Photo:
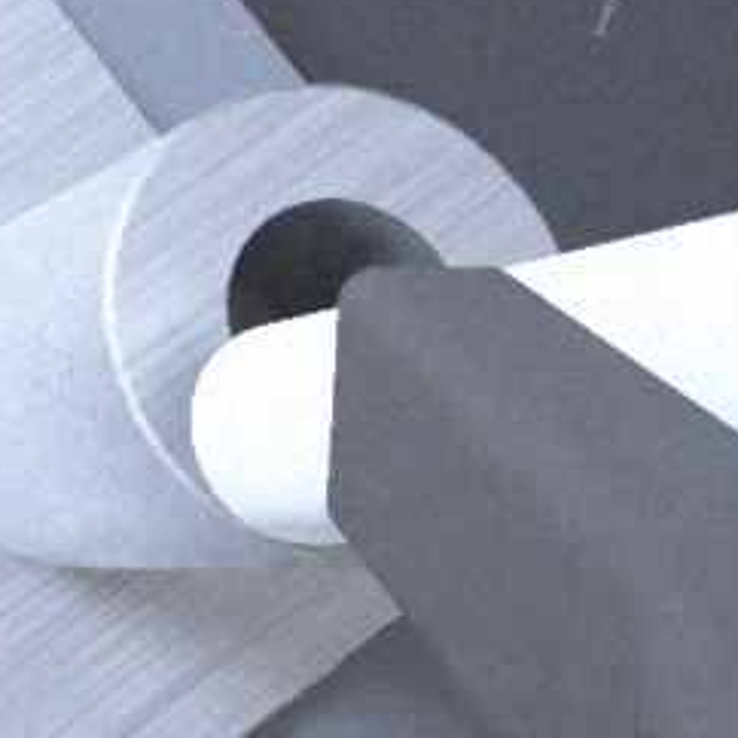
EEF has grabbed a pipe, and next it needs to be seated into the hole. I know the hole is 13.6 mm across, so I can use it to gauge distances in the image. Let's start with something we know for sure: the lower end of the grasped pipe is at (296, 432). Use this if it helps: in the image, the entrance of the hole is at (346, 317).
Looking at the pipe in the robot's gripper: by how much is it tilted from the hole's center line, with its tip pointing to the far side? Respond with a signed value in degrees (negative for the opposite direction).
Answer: -3

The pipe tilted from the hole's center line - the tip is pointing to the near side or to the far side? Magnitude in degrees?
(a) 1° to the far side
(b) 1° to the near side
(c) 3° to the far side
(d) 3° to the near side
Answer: d

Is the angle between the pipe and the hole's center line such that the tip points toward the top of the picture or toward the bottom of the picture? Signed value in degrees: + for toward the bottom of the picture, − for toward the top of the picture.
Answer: -1

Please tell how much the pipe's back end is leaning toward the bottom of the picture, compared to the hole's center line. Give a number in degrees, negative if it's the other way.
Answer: 1

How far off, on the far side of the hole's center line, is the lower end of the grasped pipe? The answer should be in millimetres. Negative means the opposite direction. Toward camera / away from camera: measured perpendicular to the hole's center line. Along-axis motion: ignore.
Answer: -6.4

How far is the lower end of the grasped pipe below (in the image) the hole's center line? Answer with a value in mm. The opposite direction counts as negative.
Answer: 5.4

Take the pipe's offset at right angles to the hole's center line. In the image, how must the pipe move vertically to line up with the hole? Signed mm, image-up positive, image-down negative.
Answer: +5.4 mm
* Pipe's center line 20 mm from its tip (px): (482, 408)
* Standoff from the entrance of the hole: 4.3 mm
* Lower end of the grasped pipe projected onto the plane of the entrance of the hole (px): (267, 437)
